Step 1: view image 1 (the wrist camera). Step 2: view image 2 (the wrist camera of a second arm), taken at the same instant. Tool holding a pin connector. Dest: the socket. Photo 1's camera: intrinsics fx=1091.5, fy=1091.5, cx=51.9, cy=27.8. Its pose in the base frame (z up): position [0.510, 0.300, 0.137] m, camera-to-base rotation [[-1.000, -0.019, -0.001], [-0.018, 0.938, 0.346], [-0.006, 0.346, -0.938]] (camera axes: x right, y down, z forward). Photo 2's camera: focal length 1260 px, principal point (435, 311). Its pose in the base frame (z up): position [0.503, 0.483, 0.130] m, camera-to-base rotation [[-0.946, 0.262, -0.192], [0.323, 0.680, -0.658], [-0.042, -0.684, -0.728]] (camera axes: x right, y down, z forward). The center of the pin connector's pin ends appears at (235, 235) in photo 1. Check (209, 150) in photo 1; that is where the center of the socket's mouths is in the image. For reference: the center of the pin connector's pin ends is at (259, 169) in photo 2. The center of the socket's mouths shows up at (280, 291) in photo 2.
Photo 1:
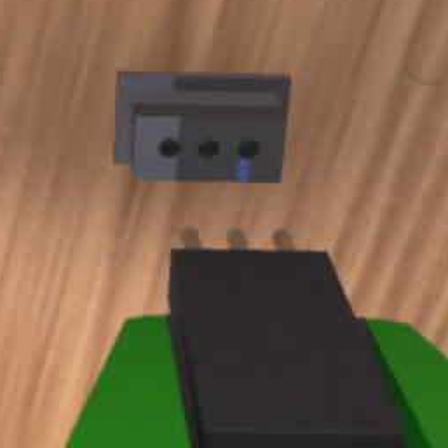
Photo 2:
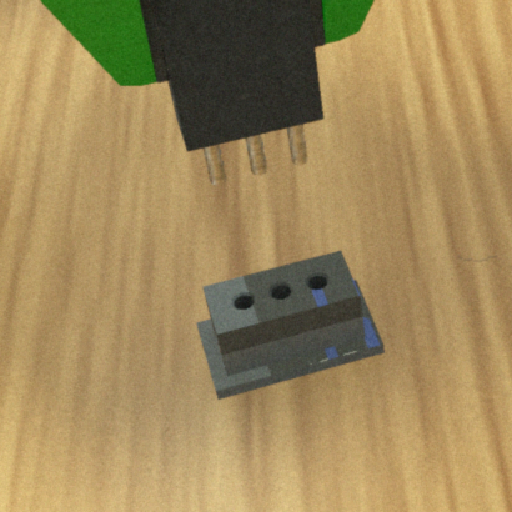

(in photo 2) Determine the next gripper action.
It's lined up and straight, so guide it straight in.
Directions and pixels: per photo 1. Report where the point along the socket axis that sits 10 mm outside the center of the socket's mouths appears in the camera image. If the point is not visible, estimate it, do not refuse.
(219, 187)
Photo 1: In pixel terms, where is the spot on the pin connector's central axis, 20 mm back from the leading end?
(268, 348)
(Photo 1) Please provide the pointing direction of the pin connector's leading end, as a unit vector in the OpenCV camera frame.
[0.00, -0.35, 0.94]
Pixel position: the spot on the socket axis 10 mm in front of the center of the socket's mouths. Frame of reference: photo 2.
(270, 236)
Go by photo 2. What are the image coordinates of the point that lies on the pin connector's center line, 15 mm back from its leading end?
(241, 68)
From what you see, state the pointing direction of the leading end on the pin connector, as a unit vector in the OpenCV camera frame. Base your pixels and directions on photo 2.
[0.04, 0.68, 0.73]
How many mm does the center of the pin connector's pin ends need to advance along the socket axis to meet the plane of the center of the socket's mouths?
21.1 mm
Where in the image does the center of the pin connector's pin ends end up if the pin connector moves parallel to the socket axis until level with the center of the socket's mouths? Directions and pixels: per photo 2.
(282, 290)
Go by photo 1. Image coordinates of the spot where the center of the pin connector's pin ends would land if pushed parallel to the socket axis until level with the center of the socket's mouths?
(210, 150)
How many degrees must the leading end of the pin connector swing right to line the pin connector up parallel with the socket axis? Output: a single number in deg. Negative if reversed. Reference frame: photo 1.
0
